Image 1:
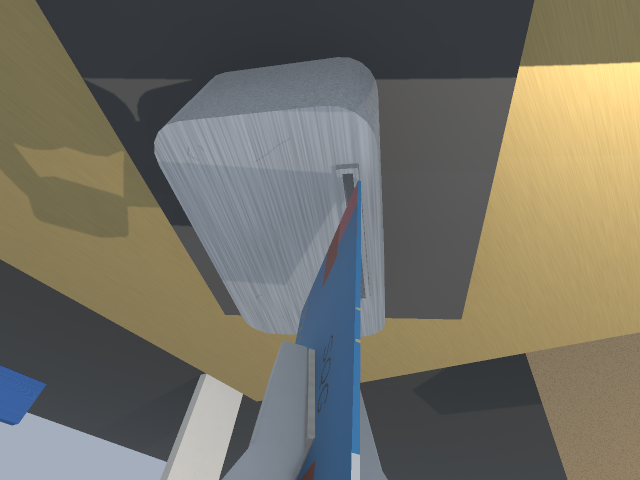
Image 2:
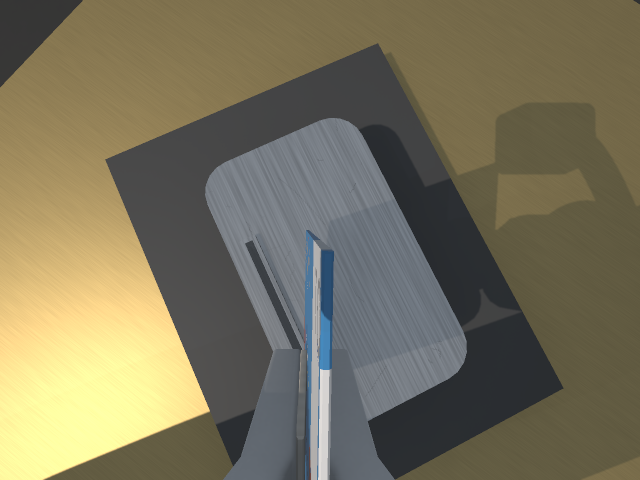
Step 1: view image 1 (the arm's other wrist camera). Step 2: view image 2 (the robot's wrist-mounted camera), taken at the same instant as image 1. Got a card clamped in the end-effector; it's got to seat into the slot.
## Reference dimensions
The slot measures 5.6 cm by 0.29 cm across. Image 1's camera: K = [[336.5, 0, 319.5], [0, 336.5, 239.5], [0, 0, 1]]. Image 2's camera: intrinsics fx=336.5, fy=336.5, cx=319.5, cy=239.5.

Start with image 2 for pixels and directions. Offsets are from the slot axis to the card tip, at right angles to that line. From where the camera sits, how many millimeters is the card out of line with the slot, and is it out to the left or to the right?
8.8 mm, to the right

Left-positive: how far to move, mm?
8.8 mm

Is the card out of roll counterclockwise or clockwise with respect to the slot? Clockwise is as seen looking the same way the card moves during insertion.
clockwise

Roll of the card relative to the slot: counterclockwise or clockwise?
clockwise

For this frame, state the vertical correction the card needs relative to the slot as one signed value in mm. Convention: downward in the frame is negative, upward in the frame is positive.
-1.4 mm

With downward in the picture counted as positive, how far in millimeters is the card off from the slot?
-1.4 mm

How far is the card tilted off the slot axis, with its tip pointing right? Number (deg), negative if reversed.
-2

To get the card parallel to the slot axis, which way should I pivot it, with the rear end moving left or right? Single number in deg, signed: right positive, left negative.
-2

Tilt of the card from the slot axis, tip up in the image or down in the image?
up

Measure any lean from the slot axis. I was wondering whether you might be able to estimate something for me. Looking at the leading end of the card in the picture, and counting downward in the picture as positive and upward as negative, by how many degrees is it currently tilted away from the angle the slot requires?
-10°
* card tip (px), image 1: (327, 254)
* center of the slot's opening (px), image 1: (356, 246)
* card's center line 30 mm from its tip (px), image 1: (316, 328)
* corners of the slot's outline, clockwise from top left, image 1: (342, 174), (352, 173), (365, 298), (358, 298)
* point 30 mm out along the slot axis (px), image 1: (350, 327)
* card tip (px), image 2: (306, 310)
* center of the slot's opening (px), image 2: (281, 313)
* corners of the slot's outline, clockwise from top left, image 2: (244, 243), (252, 240), (319, 387), (311, 391)
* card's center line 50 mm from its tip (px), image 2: (310, 380)
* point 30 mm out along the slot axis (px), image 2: (271, 323)
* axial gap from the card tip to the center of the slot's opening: 5.8 mm
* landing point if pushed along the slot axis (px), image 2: (306, 309)
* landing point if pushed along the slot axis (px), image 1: (329, 242)

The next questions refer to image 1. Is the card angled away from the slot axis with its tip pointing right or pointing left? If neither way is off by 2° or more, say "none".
none

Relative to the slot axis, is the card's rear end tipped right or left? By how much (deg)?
right, 1°

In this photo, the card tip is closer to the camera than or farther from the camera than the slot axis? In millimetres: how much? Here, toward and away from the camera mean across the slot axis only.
closer, 0.9 mm

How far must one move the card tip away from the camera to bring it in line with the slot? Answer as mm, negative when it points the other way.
0.9
